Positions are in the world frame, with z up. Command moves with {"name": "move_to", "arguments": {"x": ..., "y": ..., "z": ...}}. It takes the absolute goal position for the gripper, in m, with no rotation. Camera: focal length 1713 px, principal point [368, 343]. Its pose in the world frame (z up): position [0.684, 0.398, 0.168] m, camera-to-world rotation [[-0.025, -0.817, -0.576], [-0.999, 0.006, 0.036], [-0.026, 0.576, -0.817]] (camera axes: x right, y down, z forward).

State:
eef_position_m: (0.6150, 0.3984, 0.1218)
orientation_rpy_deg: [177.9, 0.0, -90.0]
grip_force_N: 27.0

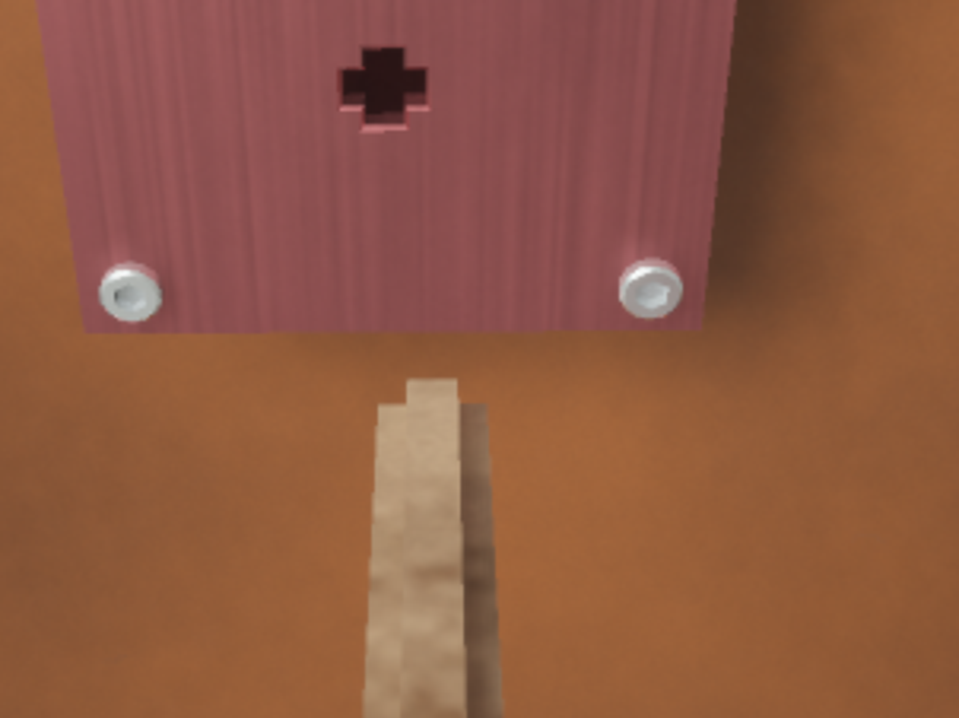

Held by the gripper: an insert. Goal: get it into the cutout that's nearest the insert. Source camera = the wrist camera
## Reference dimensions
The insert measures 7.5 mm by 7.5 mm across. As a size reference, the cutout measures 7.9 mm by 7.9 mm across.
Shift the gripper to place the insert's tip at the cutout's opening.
{"name": "move_to", "arguments": {"x": 0.6167, "y": 0.4027, "z": 0.0741}}
